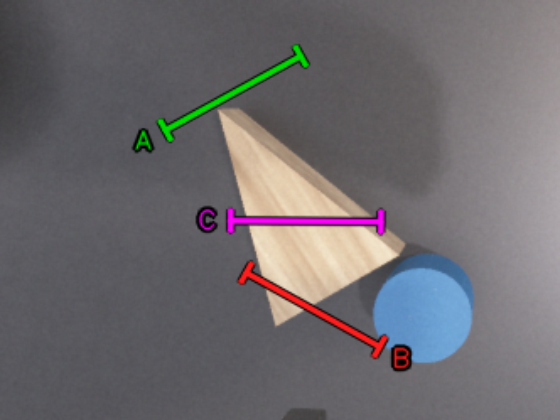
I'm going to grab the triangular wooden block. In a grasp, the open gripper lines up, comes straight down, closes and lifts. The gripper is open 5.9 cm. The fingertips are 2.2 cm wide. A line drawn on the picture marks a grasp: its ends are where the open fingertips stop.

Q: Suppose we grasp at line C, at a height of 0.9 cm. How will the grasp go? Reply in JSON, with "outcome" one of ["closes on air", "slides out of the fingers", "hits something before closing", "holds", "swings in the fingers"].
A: {"outcome": "hits something before closing"}
